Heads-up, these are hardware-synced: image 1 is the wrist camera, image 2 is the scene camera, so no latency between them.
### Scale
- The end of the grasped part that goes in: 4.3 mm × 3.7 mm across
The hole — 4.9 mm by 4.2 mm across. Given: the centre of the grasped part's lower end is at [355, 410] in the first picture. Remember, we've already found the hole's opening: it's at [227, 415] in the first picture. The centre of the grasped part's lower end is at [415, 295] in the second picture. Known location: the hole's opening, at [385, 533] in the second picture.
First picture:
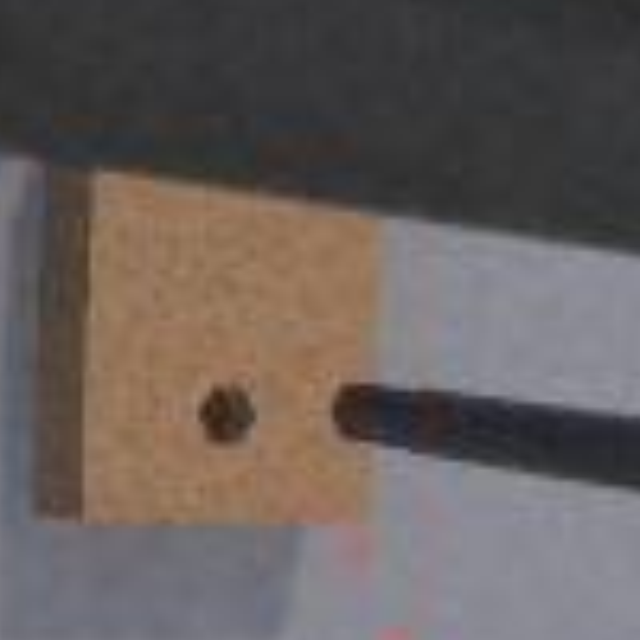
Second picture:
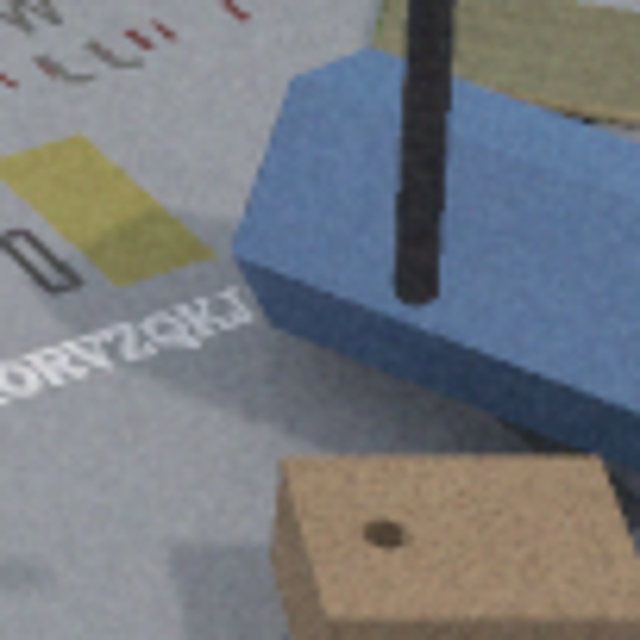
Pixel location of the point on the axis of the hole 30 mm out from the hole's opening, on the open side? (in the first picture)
[386, 416]

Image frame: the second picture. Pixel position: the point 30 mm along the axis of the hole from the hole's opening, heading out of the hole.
[417, 270]

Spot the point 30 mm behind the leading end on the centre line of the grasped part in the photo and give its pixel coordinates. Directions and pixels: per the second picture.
[430, 27]

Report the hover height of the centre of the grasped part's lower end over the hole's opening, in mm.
27 mm

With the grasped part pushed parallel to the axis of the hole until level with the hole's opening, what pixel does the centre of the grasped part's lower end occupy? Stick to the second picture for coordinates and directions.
[387, 528]

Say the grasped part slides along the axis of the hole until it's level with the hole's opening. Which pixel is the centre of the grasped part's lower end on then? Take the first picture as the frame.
[217, 410]

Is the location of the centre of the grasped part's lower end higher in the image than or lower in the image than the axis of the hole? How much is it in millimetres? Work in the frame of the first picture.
0 mm

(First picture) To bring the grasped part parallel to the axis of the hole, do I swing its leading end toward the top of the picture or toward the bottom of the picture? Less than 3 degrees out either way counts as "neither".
Down

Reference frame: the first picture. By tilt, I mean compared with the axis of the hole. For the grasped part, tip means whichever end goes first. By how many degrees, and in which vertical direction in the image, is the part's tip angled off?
4° up

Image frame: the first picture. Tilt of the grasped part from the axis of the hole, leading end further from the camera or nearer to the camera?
Nearer

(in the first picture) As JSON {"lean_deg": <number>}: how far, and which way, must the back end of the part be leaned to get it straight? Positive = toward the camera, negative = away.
{"lean_deg": 3}

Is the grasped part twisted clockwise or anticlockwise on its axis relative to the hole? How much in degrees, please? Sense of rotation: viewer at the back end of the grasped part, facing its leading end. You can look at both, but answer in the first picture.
Unclear from this view: somewhere between 23 degrees clockwise and 6 degrees anticlockwise. I'd look again from closer, or from another side.
